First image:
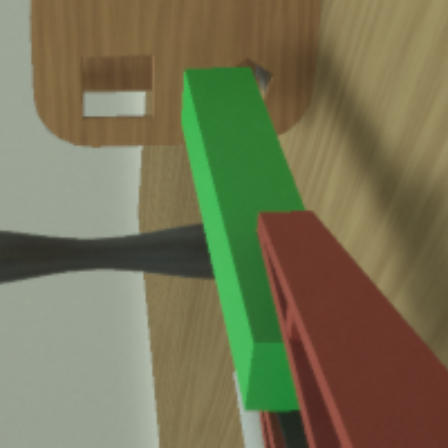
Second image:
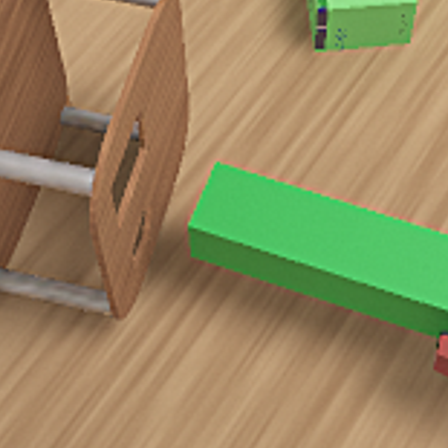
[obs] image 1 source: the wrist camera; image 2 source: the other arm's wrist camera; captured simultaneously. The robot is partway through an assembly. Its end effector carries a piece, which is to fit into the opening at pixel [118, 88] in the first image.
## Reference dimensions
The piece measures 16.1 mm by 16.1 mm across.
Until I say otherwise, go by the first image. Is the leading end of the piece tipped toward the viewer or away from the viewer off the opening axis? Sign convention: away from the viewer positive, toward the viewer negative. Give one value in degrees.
-6
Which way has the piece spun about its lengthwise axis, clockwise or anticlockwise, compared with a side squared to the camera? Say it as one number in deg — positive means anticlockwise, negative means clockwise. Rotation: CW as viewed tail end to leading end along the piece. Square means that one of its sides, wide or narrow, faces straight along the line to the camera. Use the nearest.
-18
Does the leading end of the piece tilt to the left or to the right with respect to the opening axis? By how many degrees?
2° right
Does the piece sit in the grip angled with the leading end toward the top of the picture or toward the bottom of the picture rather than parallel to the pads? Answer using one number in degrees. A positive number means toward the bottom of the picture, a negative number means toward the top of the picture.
-6
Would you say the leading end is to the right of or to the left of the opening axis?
Right
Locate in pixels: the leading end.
(215, 95)
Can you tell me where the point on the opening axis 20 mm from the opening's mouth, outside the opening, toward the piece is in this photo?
(123, 127)
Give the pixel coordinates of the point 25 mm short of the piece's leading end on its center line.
(234, 159)
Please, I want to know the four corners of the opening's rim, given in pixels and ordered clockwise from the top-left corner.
(83, 58), (152, 56), (152, 117), (84, 119)
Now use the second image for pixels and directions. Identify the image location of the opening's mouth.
(130, 167)
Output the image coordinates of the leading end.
(203, 209)
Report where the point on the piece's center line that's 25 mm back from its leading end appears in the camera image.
(308, 243)
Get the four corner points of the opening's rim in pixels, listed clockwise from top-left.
(141, 107), (147, 149), (120, 227), (111, 188)
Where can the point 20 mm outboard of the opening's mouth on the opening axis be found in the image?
(223, 187)
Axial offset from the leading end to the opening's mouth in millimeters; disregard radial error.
13.5 mm
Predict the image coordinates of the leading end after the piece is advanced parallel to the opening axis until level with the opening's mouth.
(145, 196)
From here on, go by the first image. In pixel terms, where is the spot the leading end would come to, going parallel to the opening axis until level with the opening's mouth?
(206, 70)
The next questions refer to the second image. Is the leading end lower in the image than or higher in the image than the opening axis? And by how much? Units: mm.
5.2 mm lower
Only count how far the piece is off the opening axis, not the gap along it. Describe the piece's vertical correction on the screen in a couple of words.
Move it up
